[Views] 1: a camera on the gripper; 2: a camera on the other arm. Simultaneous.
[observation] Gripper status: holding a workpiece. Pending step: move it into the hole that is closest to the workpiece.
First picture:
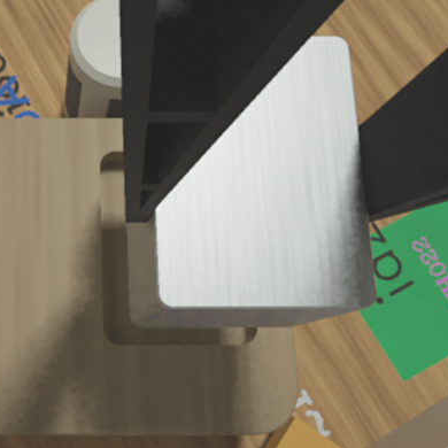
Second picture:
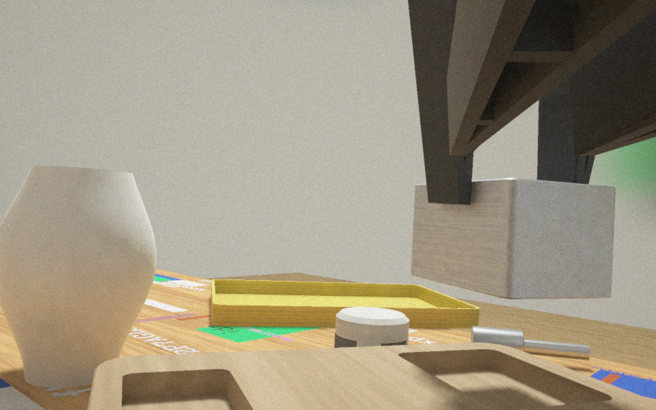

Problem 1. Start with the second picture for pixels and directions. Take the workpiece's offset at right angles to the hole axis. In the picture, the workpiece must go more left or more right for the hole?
More left

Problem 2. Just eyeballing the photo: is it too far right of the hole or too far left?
It's too far right.
